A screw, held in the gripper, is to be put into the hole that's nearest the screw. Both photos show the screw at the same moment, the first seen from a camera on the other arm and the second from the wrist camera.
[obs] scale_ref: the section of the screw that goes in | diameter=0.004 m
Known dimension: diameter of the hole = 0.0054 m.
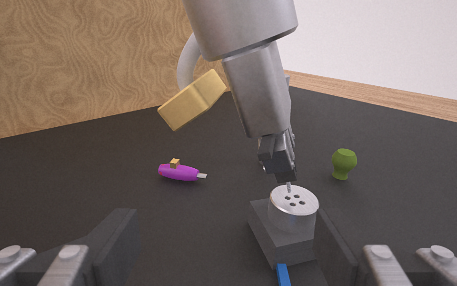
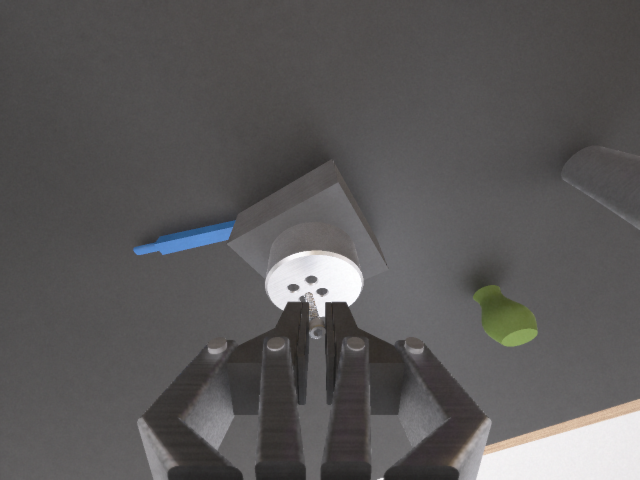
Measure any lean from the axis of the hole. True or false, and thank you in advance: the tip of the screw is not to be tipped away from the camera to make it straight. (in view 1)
False
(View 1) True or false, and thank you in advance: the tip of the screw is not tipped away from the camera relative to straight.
True
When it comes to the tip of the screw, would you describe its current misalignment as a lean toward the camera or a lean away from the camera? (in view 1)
Toward
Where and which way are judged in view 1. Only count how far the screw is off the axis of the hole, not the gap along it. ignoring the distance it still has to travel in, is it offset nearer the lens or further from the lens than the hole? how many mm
nearer the lens, 1 mm
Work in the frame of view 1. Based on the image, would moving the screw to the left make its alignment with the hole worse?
No
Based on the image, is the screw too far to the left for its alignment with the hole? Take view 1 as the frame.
No
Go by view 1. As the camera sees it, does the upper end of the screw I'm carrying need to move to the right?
Yes
